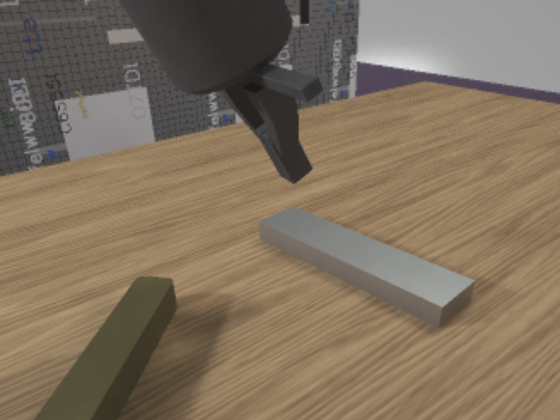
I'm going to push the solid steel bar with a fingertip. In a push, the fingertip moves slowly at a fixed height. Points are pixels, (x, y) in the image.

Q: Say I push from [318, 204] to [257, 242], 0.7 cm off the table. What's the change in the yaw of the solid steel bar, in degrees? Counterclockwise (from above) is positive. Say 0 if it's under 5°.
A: 37
